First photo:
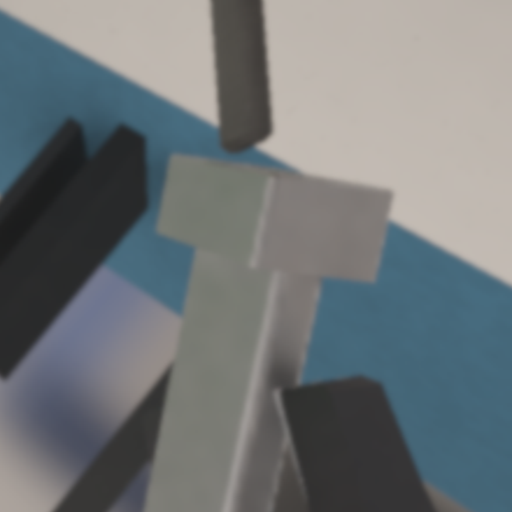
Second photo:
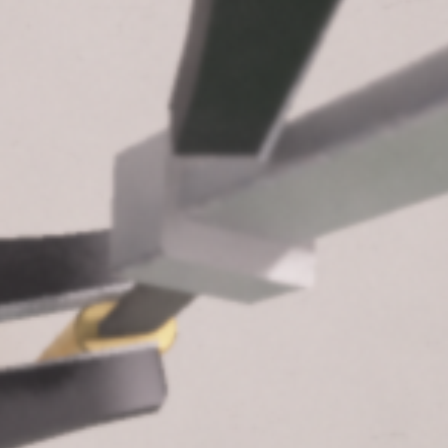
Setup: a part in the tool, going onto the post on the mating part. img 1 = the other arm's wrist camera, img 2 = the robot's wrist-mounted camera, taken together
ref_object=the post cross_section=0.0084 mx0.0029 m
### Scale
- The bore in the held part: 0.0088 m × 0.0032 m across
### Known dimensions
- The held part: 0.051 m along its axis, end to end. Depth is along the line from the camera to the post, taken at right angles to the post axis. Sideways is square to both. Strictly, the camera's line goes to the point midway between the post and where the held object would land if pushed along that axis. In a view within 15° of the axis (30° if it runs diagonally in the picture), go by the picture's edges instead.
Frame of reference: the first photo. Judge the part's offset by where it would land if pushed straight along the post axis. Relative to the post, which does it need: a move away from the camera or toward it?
away
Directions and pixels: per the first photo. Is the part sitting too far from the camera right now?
No
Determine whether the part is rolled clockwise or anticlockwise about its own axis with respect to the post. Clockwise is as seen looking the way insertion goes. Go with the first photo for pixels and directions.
clockwise
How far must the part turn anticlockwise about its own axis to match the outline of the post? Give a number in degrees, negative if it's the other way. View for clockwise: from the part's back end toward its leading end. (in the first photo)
11
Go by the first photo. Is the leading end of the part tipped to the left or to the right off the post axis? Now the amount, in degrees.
right, 14°
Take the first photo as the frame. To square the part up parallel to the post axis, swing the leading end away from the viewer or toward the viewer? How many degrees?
away, 11°
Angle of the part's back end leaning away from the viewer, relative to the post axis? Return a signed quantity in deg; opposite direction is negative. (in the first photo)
11
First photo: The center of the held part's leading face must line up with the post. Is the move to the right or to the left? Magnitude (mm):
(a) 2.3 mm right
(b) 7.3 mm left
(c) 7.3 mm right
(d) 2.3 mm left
d
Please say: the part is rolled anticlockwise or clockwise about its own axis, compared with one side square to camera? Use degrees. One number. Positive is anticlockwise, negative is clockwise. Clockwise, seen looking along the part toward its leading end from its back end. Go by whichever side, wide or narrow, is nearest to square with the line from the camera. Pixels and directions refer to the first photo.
-35
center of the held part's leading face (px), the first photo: (273, 170)
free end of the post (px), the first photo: (246, 146)
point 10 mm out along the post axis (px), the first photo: (253, 244)
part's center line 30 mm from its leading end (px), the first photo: (213, 464)
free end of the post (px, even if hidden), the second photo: (216, 243)
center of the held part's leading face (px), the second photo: (184, 231)
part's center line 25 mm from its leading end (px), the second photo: (385, 150)
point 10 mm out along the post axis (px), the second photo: (259, 202)
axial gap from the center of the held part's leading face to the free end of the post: 3.3 mm
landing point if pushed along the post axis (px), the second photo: (172, 243)
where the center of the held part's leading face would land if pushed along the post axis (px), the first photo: (271, 136)
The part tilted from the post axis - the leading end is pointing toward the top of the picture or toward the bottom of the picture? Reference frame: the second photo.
up
